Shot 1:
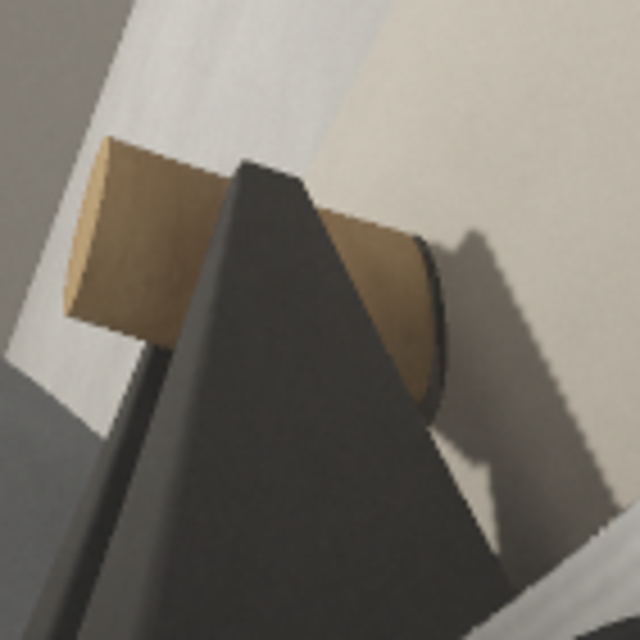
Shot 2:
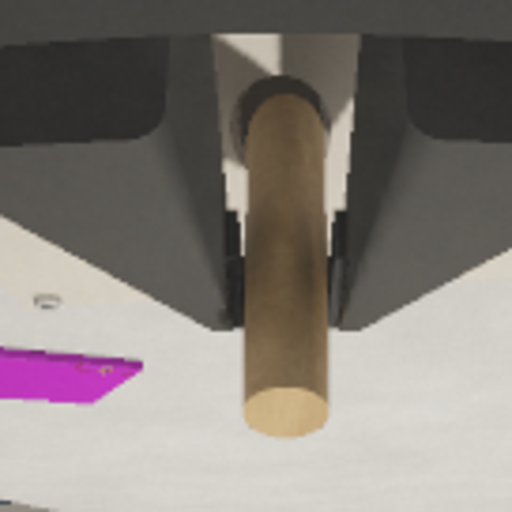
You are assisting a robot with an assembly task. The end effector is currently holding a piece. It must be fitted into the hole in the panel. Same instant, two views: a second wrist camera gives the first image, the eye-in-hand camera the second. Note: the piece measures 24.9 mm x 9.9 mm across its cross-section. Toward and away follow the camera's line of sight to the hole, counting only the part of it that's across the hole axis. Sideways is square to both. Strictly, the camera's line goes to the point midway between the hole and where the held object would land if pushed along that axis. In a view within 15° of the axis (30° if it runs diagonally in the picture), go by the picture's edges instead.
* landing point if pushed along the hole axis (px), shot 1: (410, 316)
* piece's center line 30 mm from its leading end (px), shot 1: (136, 236)
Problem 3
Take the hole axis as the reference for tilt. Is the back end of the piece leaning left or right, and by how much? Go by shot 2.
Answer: Left, 3°
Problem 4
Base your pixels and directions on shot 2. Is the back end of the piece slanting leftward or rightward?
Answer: It slants leftward.
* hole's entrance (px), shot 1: (414, 327)
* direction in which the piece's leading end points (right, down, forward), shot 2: [0.00, -0.98, 0.22]
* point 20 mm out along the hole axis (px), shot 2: (290, 282)
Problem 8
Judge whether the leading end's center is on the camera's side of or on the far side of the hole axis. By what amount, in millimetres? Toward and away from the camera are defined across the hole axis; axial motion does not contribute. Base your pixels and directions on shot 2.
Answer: far side, 2 mm
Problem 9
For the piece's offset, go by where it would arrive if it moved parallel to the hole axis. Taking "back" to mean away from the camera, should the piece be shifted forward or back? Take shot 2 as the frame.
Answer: forward
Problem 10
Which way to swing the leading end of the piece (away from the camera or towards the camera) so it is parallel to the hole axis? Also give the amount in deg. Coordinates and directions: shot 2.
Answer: towards, 1 degree
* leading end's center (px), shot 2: (286, 147)
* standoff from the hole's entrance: 1 mm
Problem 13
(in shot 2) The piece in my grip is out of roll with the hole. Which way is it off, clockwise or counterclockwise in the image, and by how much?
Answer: Clockwise, by 2°.
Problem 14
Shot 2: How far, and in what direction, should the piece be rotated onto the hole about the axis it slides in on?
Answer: 2 degrees counterclockwise
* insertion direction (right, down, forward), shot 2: [-0.05, -0.98, 0.20]
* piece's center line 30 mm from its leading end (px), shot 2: (286, 372)
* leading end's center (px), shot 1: (406, 315)
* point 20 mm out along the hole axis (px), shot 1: (232, 283)
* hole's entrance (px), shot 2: (281, 135)
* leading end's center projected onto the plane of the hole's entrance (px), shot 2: (285, 143)
